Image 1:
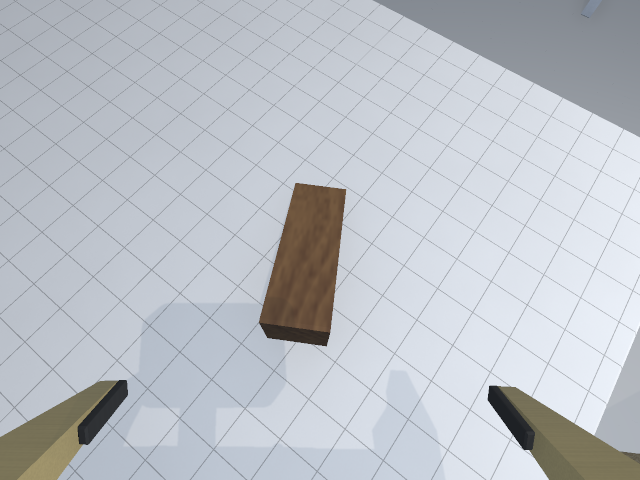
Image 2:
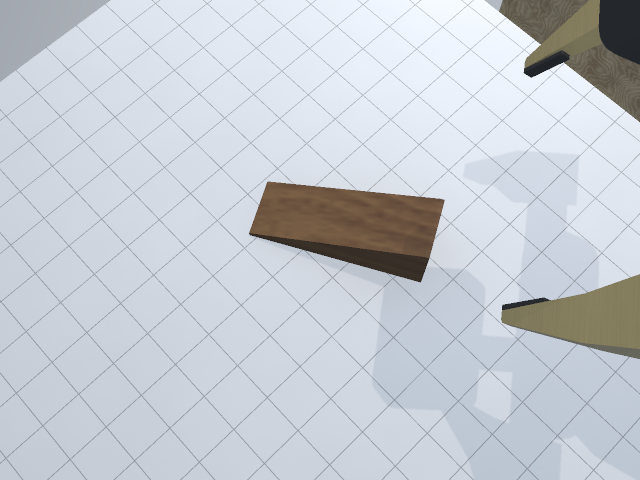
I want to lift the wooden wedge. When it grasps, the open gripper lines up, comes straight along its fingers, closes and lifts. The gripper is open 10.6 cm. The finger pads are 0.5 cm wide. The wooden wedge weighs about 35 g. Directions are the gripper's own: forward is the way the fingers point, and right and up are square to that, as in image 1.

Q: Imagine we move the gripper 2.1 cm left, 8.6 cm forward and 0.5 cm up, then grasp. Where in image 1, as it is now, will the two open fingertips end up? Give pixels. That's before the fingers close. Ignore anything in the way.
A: (163, 280) and (374, 284)

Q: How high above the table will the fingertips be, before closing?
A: 1.4 cm

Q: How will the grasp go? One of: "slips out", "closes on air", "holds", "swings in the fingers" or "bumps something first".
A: holds
